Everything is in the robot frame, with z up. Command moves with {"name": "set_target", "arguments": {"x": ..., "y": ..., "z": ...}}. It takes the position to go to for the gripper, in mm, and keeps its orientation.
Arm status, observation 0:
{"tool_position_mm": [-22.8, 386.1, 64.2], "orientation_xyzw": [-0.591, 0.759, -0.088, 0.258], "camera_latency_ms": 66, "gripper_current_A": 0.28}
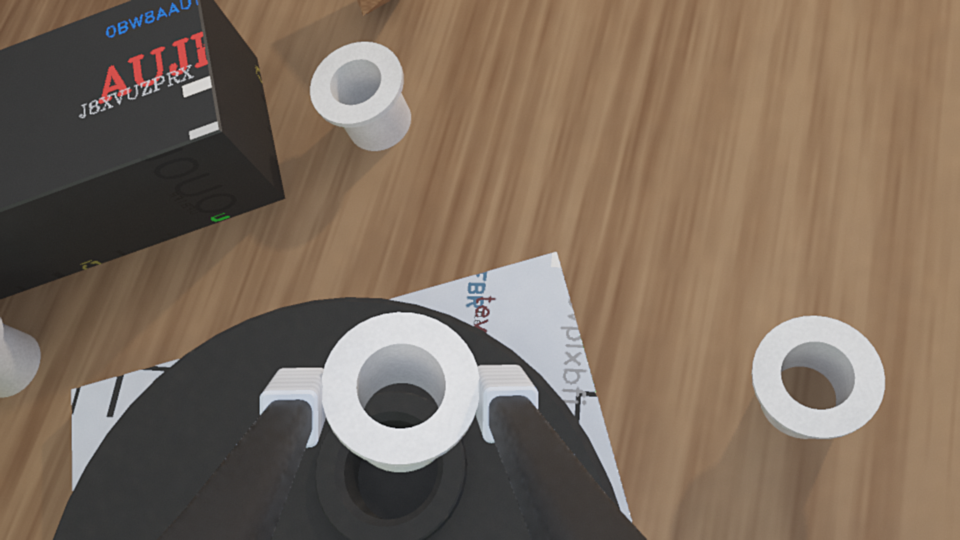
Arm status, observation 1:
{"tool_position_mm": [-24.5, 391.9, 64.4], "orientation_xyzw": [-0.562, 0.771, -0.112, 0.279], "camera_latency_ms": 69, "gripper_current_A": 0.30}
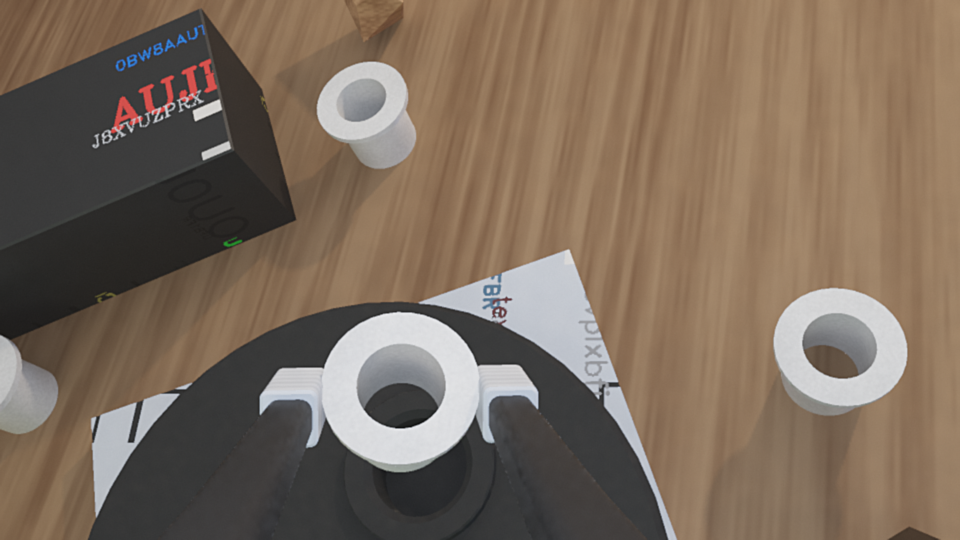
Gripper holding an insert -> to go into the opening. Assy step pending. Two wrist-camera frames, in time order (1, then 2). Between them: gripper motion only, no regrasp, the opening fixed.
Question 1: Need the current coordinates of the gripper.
[-24.5, 391.9, 64.4]

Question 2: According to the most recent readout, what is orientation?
[-0.562, 0.771, -0.112, 0.279]

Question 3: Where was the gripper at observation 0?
[-22.8, 386.1, 64.2]
